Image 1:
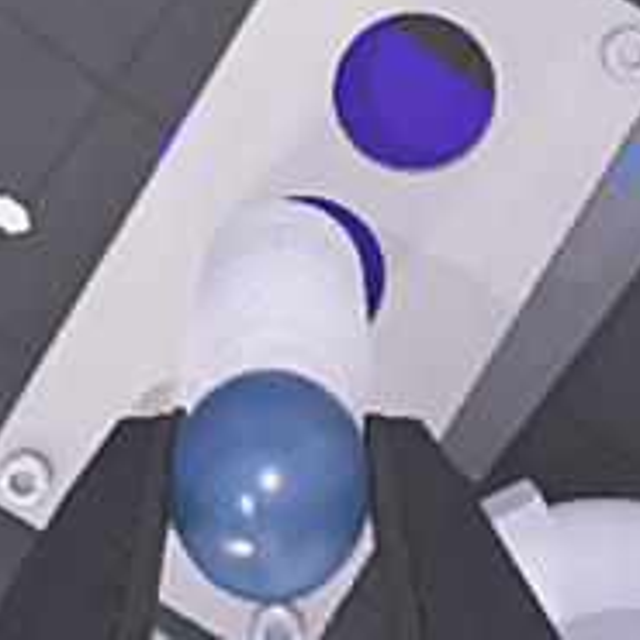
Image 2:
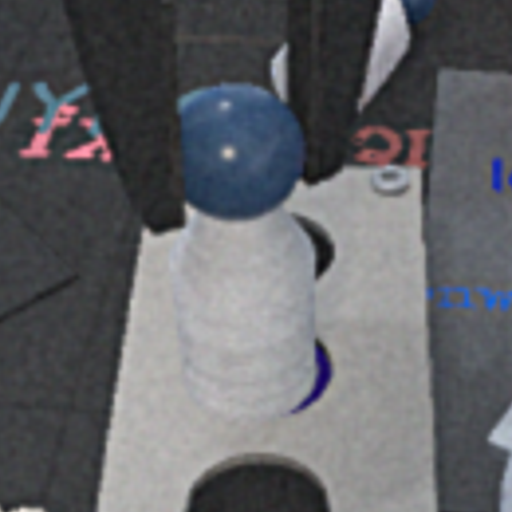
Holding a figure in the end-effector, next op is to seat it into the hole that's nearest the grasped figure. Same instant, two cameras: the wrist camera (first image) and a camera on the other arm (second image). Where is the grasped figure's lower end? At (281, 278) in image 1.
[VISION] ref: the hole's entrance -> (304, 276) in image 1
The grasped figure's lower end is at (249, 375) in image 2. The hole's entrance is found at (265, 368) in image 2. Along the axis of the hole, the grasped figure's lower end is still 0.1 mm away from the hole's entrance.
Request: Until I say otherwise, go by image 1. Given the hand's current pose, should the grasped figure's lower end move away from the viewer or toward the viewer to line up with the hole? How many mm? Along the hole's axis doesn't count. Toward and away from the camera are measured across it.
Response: 0.3 mm toward
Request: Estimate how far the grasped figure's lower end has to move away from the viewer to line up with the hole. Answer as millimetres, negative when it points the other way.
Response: -0.3
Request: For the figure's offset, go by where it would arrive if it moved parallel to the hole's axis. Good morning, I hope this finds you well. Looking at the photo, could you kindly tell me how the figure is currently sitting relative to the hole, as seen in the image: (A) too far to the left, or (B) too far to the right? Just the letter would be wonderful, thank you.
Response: A
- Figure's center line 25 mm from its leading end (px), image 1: (275, 381)
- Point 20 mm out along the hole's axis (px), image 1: (303, 355)
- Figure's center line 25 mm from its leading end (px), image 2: (241, 251)
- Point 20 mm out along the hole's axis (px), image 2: (260, 270)
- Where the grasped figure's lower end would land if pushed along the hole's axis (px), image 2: (249, 376)
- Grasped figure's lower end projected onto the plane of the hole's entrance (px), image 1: (281, 277)
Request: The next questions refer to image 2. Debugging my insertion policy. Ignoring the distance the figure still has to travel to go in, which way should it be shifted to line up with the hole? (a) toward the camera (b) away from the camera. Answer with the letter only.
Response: b
